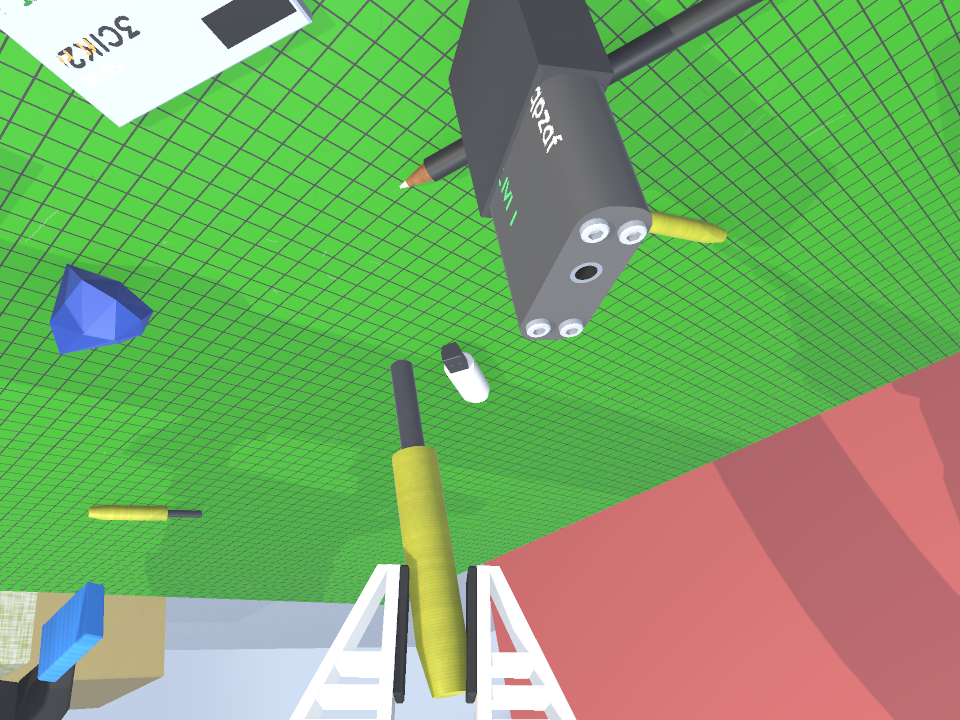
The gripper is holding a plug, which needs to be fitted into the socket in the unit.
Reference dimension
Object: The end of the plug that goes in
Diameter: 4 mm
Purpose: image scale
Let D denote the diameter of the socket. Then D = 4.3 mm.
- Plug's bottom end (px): [400, 363]
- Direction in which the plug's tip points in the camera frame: [-0.18, -0.85, 0.49]
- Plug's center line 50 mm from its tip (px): [443, 656]
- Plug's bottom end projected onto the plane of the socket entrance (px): [393, 315]

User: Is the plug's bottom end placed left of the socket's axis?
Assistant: Yes
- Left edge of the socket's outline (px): [574, 275]
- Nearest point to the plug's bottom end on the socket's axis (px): [600, 319]
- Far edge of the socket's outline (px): [586, 279]
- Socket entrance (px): [586, 272]
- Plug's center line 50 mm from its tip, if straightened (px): [443, 656]
